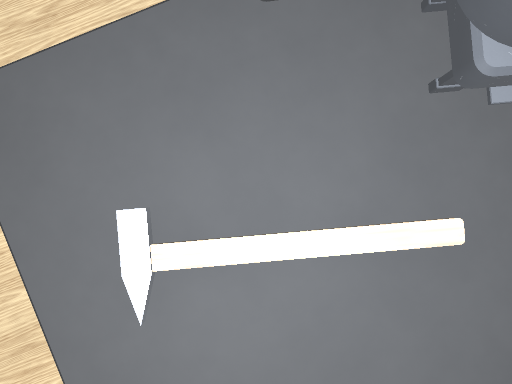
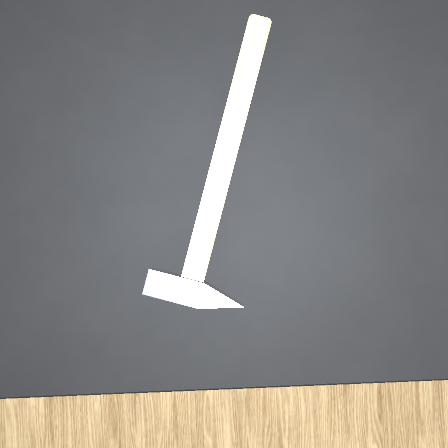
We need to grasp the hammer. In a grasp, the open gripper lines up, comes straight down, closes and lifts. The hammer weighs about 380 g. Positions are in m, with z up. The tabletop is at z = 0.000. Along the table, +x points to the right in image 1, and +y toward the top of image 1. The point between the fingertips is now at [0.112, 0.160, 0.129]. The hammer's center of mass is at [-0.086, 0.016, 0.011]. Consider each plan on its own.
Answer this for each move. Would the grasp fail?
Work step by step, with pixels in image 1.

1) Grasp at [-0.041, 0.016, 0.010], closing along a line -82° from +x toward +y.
Open fingertips: [214, 224] and [221, 282]
Their height above the table: 0.010 m
Way in: clear.
The fingers overlap it by 0.008 m from their tips.
Width at the pads: 0.021 m
Once gripped, the pads press on it head-on.
Weight: about 380 g
Center of mass: [163, 253], 0.044 m horizontally from the middle of where it's gripped
The pads can hold that.
Answer: No

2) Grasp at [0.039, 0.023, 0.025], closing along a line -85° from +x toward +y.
Open fingertips: [316, 215] and [321, 275]
Their height above the table: 0.025 m
Way in: clear.
Between the pads: nothing. They close 0.007 m short of it.
Answer: Yes

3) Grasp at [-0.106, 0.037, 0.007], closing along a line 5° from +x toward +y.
Open fingertips: [109, 230] and [166, 225]
Their height above the table: 0.007 m
Way in: clear.
The fingers overlap it by 0.017 m from their tips.
Width at the pads: 0.023 m
Once gripped, the pads press on it head-on.
Weight: about 380 g
Center of mass: [163, 253], 0.030 m horizontally from the middle of where it's gripped
The pads can hold that.
Answer: No

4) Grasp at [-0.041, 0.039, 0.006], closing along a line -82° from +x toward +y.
Open fingertips: [214, 196] and [222, 254]
Their height above the table: 0.006 m
Way in: a finger hits the hammer at [233, 254].
Answer: Yes

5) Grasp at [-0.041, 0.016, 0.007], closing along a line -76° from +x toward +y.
Open fingertips: [211, 225] and [225, 281]
Their height above the table: 0.007 m
Way in: clear.
The fingers overlap it by 0.011 m from their tips.
Width at the pads: 0.024 m
Once gripped, the pads press on it head-on.
Weight: about 380 g
Center of mass: [163, 253], 0.044 m horizontally from the middle of where it's gripped
The pads can hold that.
Answer: No
